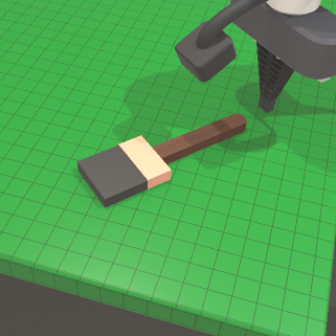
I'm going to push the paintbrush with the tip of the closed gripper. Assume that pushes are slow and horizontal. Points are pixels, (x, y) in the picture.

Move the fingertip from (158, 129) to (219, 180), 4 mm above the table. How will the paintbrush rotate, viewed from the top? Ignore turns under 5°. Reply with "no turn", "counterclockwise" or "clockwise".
clockwise
